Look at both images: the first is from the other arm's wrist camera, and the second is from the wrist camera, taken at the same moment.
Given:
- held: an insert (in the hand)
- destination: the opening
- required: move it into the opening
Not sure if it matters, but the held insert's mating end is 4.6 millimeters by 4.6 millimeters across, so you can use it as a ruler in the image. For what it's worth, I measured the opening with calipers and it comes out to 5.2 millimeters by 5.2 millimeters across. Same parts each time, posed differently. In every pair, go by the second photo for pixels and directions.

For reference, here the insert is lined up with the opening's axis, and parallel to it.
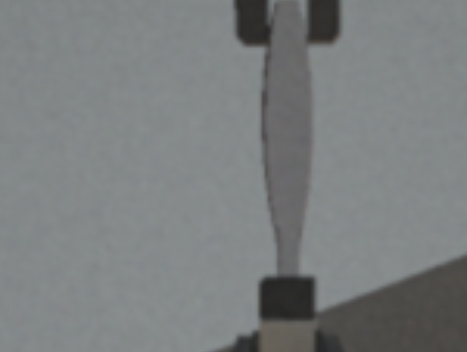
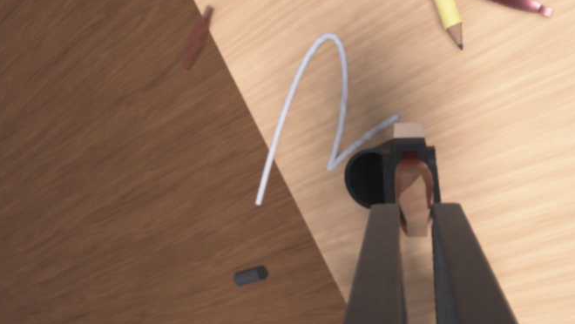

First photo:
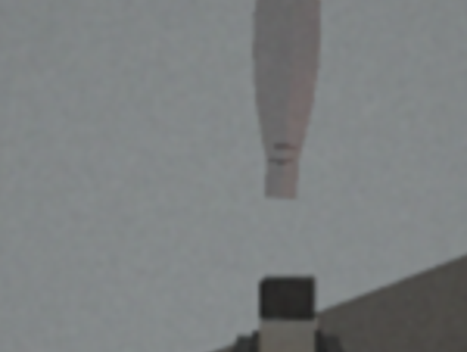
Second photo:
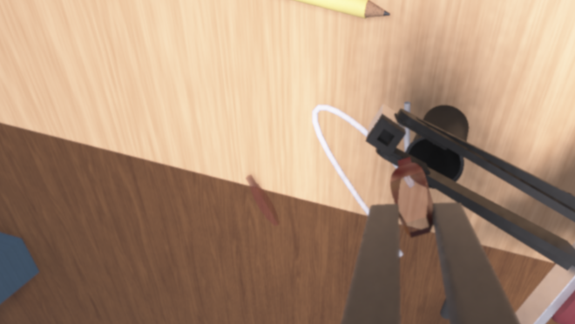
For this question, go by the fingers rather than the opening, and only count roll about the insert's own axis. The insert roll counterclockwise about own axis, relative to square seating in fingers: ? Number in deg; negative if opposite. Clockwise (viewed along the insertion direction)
16
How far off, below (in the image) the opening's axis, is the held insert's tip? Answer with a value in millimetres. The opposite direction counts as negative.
6.2
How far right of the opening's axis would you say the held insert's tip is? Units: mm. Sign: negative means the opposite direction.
7.4
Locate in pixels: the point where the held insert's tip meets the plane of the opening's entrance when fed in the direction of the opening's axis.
[404, 153]
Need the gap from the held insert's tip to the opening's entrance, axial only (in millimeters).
16.4

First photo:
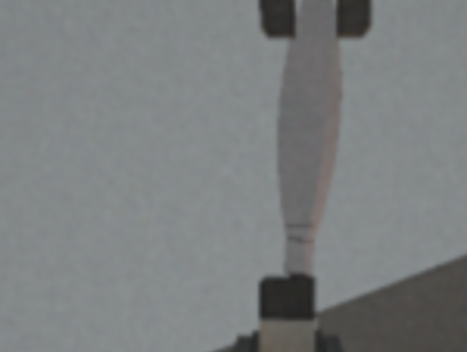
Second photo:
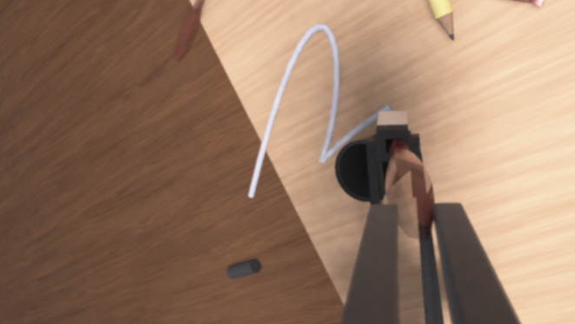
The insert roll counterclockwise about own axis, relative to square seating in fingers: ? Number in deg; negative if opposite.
-22
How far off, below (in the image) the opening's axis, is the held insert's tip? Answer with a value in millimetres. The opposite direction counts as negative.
0.0
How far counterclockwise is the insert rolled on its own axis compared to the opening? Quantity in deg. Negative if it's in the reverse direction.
-21
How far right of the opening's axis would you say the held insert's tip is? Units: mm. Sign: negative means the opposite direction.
1.9
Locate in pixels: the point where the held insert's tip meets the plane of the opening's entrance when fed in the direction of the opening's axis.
[398, 145]
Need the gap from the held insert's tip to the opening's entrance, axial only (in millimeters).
0.8

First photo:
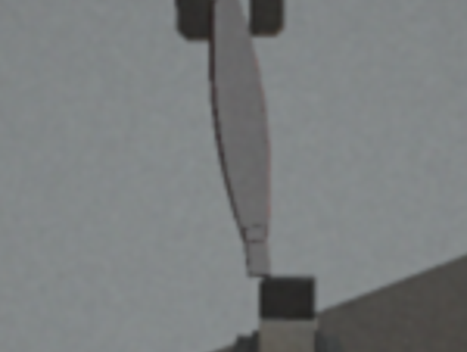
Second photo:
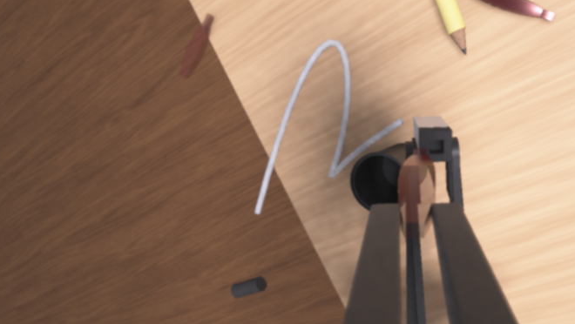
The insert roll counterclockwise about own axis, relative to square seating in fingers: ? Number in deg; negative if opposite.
0
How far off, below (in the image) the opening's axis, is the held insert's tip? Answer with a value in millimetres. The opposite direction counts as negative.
2.4
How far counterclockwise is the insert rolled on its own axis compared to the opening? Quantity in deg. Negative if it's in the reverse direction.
0
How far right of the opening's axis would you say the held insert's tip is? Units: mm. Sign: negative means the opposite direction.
-5.7
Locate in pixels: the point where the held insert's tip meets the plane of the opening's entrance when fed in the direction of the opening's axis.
[420, 153]
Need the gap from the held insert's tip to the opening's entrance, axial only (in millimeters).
0.6

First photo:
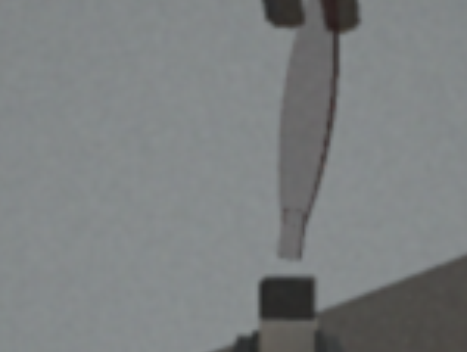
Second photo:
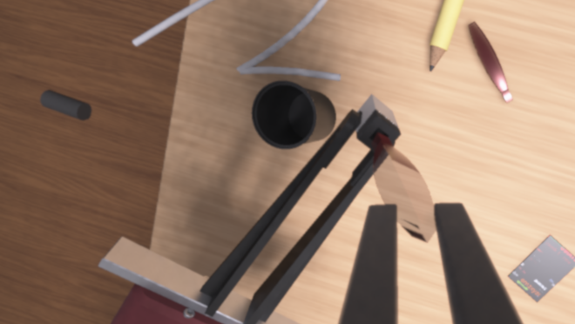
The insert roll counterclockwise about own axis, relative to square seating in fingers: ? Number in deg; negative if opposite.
-33
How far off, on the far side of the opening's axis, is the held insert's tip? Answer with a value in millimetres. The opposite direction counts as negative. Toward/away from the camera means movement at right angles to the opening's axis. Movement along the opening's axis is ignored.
0.1
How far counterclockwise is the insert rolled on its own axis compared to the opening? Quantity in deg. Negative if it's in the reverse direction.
10
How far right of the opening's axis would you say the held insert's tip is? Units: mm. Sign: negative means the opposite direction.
0.0
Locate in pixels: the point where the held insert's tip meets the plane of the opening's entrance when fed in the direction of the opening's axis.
[379, 137]
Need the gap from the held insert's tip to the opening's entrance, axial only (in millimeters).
4.0
